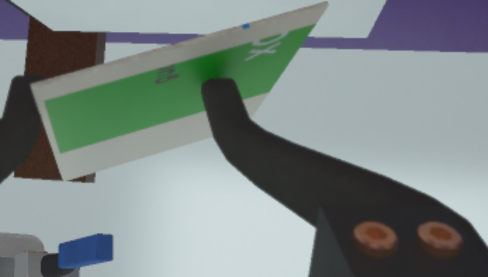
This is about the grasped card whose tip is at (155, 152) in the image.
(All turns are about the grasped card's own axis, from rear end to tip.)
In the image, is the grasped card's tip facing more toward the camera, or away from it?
Away
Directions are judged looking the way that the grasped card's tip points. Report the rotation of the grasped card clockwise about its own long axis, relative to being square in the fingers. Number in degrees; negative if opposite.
-17
